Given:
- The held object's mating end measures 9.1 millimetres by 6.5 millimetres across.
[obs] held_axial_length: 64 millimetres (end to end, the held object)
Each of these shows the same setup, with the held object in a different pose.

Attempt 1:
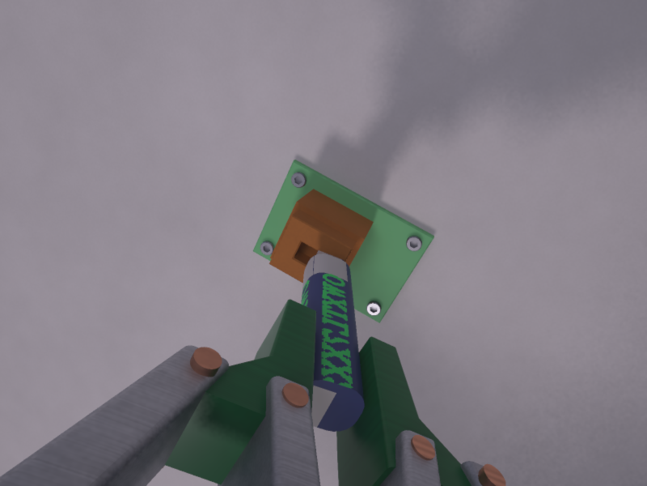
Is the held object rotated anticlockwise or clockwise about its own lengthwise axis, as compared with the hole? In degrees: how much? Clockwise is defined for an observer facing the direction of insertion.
2 deg anticlockwise

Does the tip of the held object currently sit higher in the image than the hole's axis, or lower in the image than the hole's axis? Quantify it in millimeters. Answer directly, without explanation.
1 mm lower

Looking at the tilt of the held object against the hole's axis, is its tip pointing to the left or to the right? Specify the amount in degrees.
14 deg left

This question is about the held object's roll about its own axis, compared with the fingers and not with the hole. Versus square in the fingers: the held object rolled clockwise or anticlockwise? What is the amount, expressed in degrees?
5 deg anticlockwise
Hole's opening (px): [309, 256]
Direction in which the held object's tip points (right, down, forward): [0.00, -0.42, 0.91]

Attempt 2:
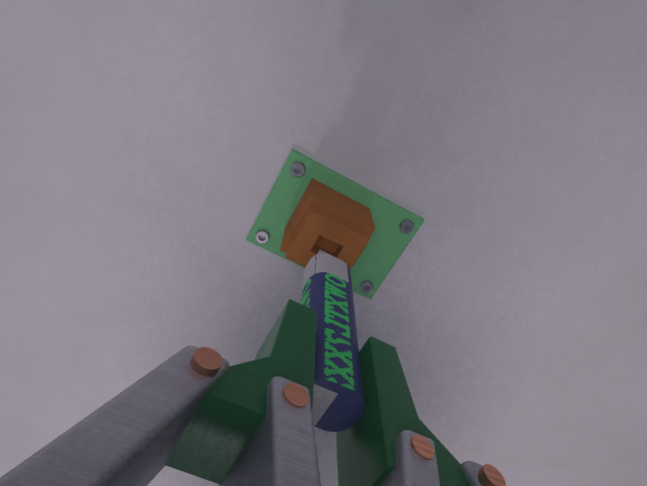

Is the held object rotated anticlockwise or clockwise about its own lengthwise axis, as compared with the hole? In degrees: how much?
0 deg

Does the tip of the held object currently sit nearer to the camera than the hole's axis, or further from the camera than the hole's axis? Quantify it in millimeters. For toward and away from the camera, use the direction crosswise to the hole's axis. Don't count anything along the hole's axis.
0 mm

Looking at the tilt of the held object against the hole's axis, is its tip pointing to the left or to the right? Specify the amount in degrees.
0 deg

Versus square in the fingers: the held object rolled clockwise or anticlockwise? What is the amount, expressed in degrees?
0 deg
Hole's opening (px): [327, 249]
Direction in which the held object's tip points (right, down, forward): [0.00, -0.42, 0.91]

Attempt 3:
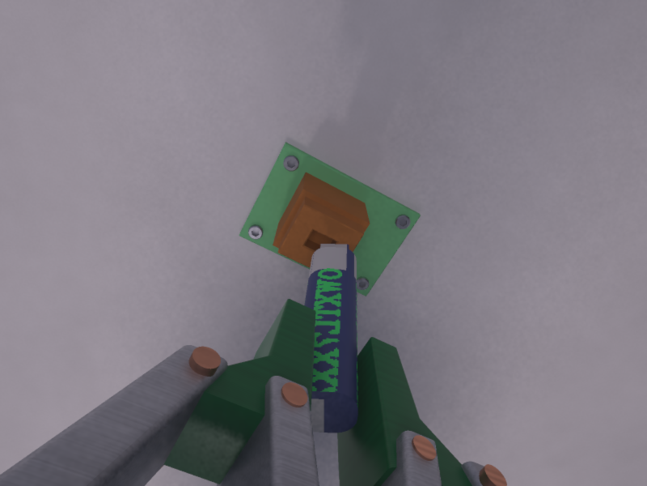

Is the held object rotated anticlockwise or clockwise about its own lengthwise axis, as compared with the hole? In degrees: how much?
28 deg anticlockwise

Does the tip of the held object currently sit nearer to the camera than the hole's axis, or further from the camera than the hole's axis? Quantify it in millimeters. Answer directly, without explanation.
1 mm nearer

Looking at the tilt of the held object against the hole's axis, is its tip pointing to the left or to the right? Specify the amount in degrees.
3 deg right

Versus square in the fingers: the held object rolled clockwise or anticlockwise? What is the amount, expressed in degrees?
28 deg anticlockwise
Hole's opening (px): [320, 244]
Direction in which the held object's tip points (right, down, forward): [0.05, -0.50, 0.87]
